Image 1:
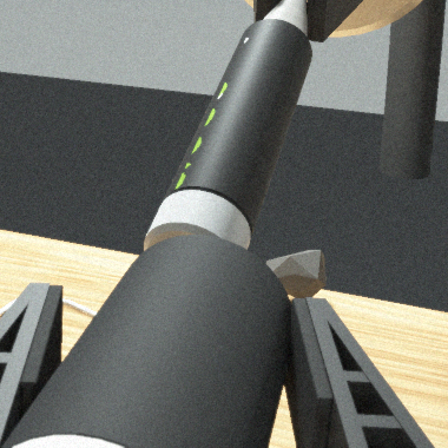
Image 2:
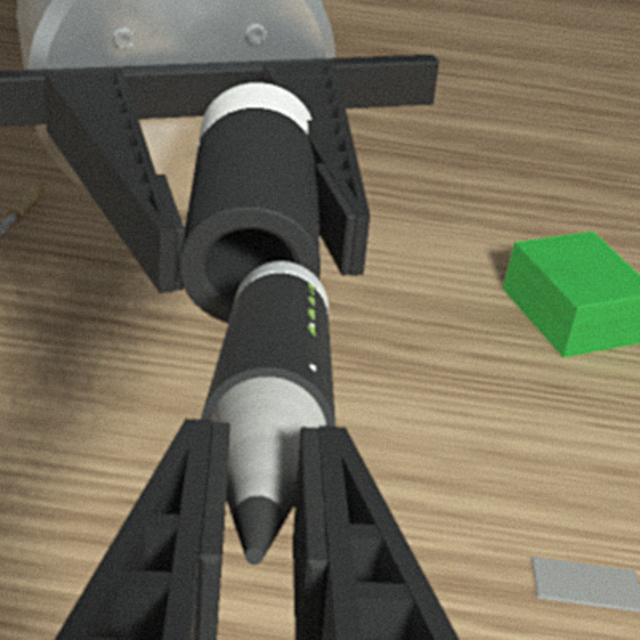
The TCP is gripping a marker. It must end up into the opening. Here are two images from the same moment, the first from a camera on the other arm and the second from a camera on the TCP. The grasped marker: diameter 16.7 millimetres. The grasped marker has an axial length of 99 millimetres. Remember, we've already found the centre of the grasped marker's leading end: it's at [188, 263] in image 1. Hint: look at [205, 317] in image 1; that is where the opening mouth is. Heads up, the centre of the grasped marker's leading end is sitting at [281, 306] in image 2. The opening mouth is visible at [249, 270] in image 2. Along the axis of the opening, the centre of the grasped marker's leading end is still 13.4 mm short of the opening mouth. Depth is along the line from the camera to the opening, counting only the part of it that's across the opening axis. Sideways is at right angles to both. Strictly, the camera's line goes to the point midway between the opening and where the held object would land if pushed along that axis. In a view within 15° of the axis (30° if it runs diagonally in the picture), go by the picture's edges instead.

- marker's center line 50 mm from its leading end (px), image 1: [258, 91]
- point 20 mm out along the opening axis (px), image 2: [246, 331]
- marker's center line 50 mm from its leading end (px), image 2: [272, 392]
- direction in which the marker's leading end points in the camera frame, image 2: [0.03, -0.10, 0.99]
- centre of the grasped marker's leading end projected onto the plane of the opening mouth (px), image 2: [281, 266]
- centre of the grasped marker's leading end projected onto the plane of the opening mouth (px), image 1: [166, 302]

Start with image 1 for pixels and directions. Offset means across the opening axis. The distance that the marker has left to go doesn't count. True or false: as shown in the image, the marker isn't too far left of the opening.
False

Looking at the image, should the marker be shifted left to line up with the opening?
No

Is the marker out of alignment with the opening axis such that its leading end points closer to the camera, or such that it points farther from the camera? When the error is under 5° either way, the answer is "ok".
farther

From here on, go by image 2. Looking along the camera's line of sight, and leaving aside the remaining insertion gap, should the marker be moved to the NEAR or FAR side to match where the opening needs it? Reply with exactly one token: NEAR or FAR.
FAR

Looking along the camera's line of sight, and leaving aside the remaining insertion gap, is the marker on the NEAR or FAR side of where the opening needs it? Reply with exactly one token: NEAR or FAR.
NEAR

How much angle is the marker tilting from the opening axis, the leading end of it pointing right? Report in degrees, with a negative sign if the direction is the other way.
2

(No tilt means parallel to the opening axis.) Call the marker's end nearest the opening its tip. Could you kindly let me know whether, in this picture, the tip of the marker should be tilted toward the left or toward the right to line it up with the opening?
The tip should be tilted toward the left.

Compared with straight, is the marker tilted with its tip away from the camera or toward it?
It's tilted with its tip away from the camera.

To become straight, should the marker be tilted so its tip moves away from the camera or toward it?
It should be tilted so its tip moves toward the camera.
